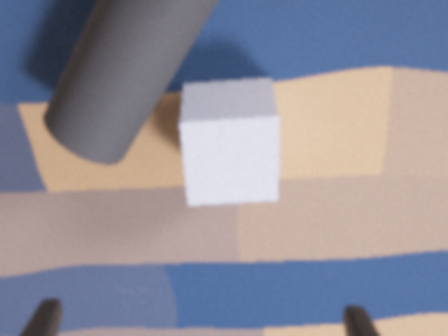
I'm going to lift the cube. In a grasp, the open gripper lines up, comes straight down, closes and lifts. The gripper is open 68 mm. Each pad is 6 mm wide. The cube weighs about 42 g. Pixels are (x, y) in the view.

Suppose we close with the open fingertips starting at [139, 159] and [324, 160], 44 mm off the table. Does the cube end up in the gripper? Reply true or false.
false
